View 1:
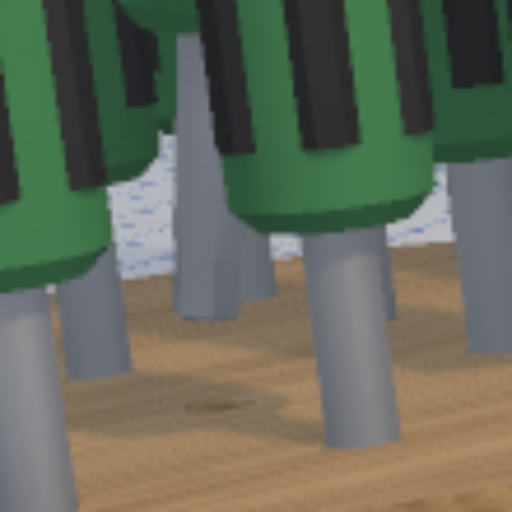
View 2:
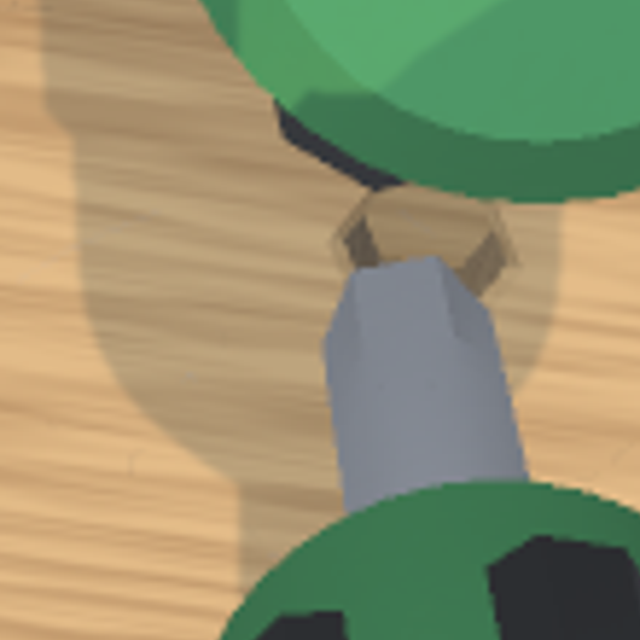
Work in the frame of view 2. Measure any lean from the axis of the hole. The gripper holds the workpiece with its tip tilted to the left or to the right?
The tip is tilted to the left.
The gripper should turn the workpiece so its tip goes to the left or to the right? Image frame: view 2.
So the tip goes to the right.
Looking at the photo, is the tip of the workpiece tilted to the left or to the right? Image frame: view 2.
To the left.
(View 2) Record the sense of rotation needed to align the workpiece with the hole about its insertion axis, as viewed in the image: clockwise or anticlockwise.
clockwise
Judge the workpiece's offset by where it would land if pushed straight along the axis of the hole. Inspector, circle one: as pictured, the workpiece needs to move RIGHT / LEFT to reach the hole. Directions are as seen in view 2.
Right
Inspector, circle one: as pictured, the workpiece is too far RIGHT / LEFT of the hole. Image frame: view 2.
Left
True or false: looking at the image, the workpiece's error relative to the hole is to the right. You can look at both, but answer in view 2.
False
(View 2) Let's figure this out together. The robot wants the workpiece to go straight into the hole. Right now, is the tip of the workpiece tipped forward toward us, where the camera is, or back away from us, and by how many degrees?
Forward toward us, 6.0 degrees.
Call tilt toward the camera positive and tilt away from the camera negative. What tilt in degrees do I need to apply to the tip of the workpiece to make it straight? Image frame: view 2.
-6.0°
